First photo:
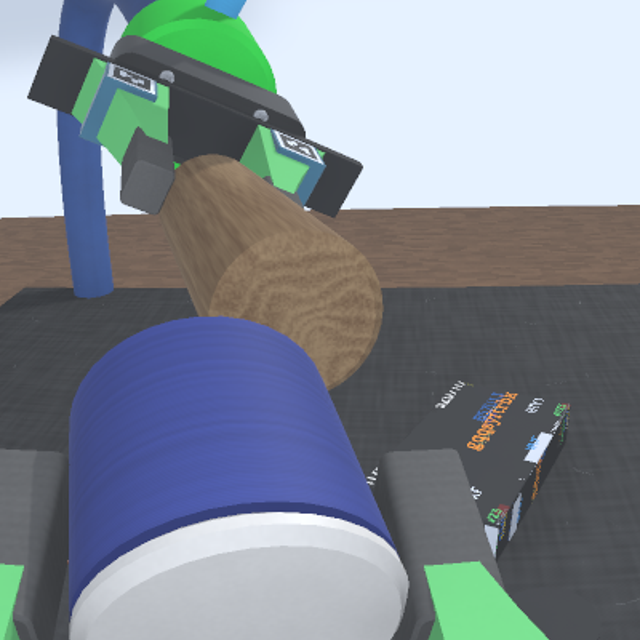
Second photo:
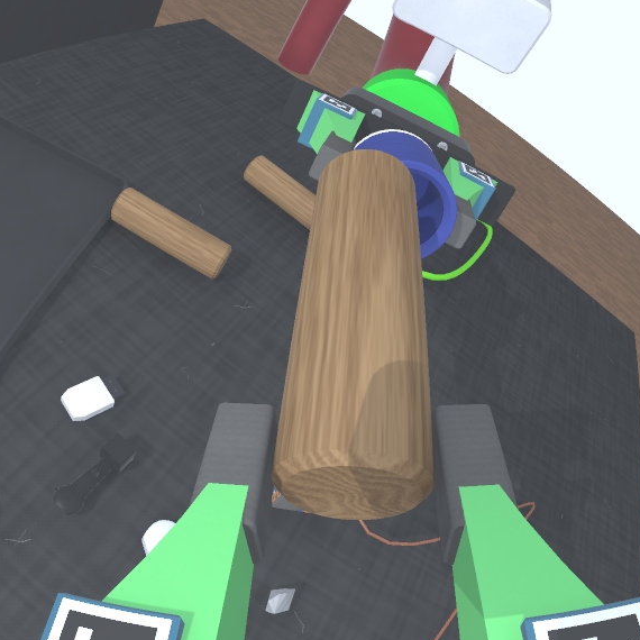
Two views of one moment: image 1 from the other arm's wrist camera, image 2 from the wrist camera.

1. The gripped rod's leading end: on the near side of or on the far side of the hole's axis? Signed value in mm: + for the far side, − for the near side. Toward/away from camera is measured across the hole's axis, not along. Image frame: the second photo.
-16.8

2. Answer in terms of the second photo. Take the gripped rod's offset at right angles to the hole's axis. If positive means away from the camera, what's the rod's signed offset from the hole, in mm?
-16.8 mm

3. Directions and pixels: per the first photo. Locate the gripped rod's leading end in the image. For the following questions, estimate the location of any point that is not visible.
x=301, y=322

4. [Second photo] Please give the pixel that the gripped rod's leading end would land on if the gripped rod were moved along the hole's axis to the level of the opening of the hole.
x=364, y=173

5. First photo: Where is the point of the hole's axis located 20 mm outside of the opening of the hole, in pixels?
x=184, y=345

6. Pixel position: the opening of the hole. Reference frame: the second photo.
x=401, y=214

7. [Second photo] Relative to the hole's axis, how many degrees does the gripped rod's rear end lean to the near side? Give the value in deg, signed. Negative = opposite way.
-10.7

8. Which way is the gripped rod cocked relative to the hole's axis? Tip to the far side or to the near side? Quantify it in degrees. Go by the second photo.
10.7 degrees to the near side

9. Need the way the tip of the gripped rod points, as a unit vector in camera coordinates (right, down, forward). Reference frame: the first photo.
[0.17, 0.24, -0.96]

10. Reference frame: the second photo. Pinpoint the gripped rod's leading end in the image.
x=366, y=187

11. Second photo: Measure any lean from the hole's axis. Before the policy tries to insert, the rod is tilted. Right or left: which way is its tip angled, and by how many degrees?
Right, 6.7 degrees

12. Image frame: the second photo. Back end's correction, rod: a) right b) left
a

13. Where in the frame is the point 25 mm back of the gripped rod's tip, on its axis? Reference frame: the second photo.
x=364, y=242

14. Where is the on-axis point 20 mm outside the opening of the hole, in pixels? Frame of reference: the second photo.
x=409, y=243

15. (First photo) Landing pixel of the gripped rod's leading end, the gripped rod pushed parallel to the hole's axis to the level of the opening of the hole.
x=321, y=368

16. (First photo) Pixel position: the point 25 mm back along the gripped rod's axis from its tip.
x=265, y=276

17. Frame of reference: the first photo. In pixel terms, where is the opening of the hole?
x=200, y=424

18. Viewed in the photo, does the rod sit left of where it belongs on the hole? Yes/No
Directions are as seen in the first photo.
No

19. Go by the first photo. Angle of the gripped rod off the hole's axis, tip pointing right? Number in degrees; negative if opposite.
4.3
